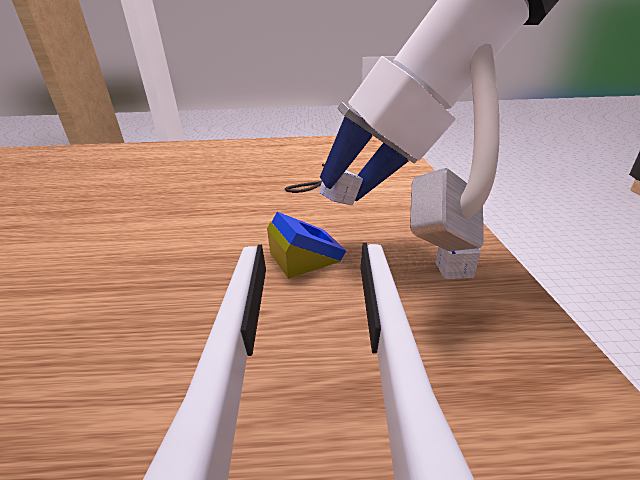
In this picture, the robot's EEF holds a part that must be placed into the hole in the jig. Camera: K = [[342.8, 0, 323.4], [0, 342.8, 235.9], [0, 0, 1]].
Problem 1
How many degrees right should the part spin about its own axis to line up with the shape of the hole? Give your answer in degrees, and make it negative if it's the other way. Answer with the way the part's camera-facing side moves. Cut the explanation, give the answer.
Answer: -3

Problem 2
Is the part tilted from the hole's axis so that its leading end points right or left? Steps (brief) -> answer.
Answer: Leading end at [335, 199]
20 mm back along its center line: [343, 176]
If it were straight, that would be at [347, 178]
The difference has a component of 3.8 px left
At about 1.19 px/mm, that's 3.8 / 1.19 = 3.2 mm
Its tail end leans asin(3.2 / 20) = 9° that way, so its leading end points right
Answer: Right

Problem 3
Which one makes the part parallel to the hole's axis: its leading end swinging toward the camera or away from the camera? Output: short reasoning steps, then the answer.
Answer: If it were straight, the part would be seen about 85° from end-on
It's seen about 81° from end-on
Its tail end leans 85 - 81 = 4° toward the camera, so its leading end points away from the camera
Answer: Toward
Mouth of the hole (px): [316, 232]
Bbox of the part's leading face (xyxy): [318, 192, 353, 205]
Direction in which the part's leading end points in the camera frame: [-0.33, 0.90, 0.27]
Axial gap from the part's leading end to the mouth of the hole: 31.8 mm
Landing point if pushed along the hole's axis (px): [317, 230]
